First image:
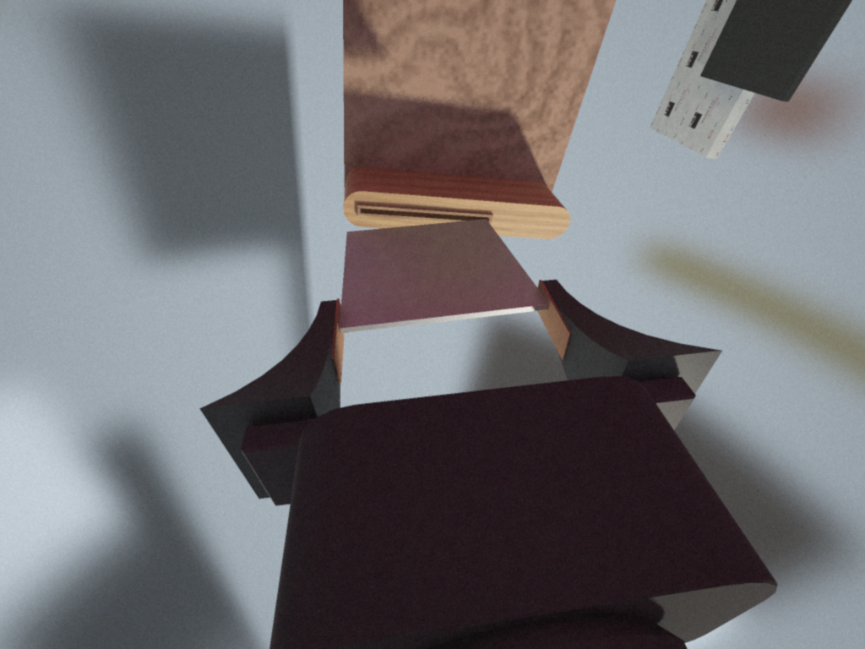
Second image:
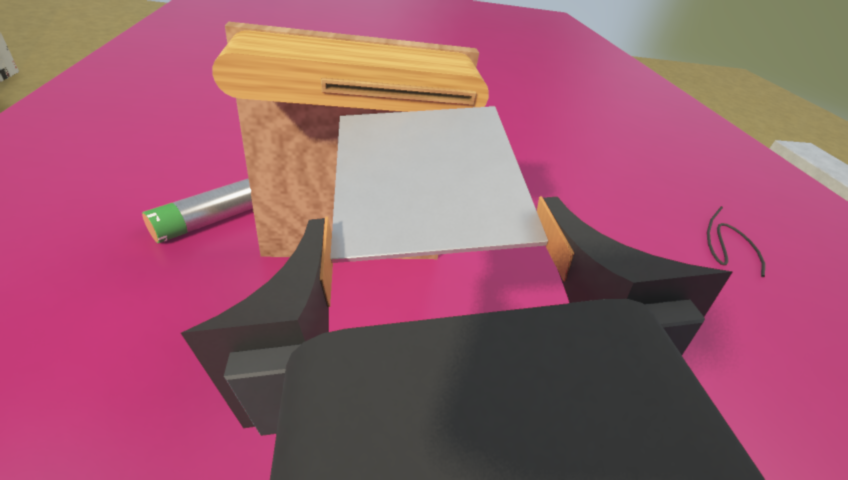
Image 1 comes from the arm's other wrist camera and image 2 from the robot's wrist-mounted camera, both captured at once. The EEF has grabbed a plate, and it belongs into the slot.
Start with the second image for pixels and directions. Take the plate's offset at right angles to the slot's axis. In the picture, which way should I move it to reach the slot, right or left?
left
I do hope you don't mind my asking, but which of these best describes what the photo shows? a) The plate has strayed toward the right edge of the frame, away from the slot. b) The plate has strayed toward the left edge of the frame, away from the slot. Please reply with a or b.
a
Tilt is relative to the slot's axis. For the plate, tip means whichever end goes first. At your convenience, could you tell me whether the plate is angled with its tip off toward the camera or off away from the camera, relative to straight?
Toward
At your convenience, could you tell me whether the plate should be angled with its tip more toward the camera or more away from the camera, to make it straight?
Away
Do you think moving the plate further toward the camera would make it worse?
No
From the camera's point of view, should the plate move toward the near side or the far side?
Toward the near side.
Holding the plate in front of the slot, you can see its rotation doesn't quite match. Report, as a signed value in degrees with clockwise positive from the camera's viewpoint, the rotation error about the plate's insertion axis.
-9.1 degrees
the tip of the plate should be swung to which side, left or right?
left
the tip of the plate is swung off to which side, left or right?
right
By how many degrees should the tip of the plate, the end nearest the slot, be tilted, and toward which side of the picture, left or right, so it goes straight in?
2.6° to the left
